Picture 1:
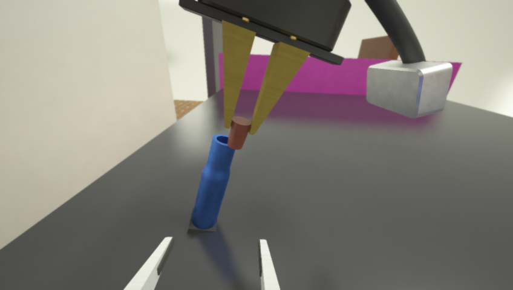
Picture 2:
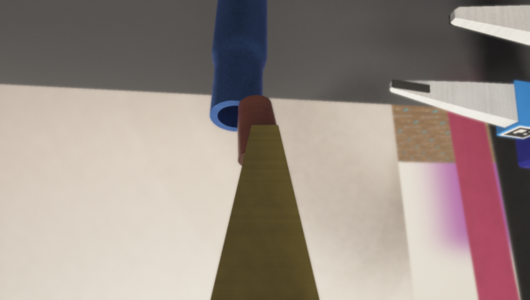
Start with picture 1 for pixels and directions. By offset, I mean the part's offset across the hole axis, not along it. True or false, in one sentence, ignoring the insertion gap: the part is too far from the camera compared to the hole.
False, it is not too far from the camera.

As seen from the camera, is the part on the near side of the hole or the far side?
near

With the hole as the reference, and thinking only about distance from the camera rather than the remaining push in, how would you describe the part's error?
Closer to the camera than the target

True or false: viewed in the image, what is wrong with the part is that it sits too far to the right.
True

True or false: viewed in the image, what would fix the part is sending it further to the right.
False

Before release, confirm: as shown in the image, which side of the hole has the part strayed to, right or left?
Right

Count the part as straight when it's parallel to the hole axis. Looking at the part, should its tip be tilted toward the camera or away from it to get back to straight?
toward

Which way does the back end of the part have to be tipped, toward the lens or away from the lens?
Away from the lens
